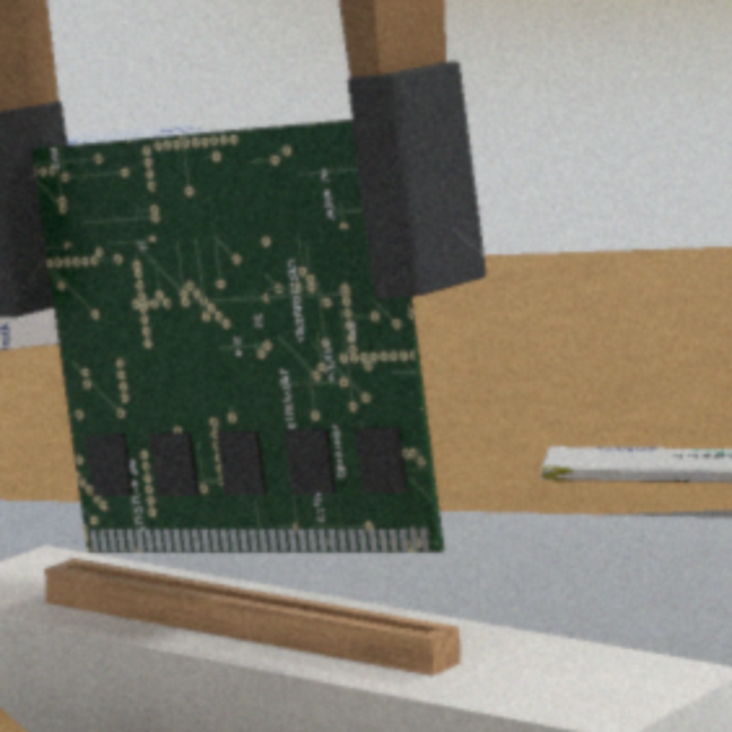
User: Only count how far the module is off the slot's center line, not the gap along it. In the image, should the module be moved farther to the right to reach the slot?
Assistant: No

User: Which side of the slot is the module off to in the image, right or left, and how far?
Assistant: Right, 3 mm

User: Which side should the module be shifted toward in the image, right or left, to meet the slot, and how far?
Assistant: Left, 3 mm

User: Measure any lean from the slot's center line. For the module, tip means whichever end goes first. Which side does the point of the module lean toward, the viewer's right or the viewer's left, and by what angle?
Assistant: The viewer's right, 6°

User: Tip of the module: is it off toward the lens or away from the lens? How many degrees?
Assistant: Toward the lens, 6°

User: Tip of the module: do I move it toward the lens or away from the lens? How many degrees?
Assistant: Away from the lens, 6°

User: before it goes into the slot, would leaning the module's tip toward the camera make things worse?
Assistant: yes
